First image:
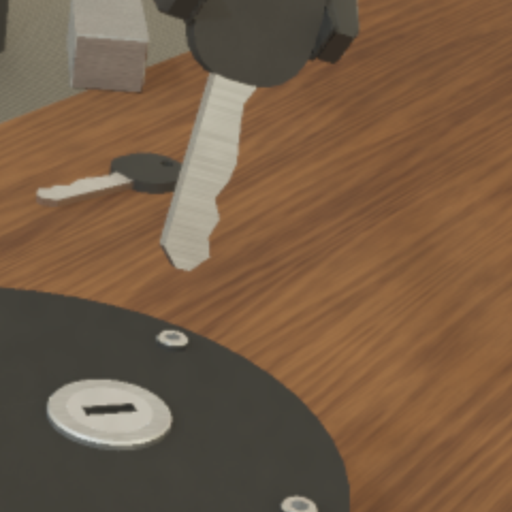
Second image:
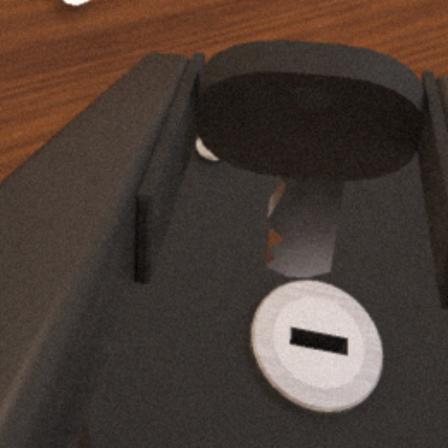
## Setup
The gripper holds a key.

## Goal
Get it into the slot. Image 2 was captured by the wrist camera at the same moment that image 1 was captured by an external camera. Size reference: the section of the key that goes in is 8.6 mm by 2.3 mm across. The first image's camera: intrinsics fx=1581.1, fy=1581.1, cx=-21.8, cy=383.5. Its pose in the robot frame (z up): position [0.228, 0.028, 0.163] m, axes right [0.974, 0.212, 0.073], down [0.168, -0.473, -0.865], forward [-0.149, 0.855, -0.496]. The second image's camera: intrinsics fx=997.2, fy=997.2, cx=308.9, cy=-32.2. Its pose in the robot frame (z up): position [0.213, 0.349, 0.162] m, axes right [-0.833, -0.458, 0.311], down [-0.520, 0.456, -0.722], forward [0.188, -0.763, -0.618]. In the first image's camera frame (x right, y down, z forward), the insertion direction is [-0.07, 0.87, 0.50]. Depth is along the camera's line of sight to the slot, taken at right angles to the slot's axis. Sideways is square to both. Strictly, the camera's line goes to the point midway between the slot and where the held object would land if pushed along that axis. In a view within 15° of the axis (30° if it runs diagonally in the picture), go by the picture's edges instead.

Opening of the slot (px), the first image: (109, 409)
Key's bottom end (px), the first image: (179, 267)
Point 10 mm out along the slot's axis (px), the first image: (116, 357)
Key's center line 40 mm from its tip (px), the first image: (251, 28)
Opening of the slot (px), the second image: (319, 341)
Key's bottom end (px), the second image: (297, 268)
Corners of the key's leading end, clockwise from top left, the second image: (288, 258), (307, 260), (306, 277), (286, 276)
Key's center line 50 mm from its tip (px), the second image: (312, 75)
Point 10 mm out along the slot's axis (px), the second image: (340, 307)
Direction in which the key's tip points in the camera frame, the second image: [-0.04, 0.60, 0.80]
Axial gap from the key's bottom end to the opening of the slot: 23.9 mm
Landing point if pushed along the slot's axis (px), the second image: (247, 355)
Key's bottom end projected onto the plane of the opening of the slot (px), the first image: (161, 392)
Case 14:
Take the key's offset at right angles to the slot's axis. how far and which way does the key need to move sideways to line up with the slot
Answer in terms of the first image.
8.2 mm left
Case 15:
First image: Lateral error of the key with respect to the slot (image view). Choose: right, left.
Right
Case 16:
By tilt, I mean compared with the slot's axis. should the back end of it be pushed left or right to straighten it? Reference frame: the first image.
left
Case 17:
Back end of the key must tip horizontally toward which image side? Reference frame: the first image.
Left
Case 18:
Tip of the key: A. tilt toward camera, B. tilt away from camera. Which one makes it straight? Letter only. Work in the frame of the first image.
B
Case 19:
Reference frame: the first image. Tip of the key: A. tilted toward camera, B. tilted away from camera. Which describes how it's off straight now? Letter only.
A
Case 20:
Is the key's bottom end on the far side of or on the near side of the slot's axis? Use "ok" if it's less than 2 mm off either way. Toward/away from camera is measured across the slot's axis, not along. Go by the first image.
Far side
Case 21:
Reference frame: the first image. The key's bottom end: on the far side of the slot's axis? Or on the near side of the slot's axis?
Far side
